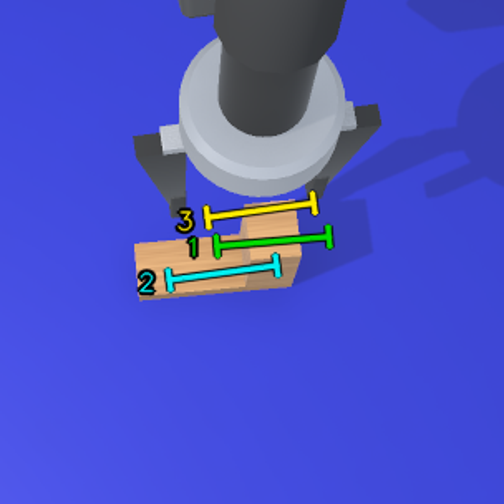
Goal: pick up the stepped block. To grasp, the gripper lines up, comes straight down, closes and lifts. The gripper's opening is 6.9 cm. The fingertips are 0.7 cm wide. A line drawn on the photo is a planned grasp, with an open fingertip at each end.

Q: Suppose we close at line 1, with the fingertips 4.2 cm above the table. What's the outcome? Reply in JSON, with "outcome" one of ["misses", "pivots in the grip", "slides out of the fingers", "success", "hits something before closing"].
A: {"outcome": "success"}
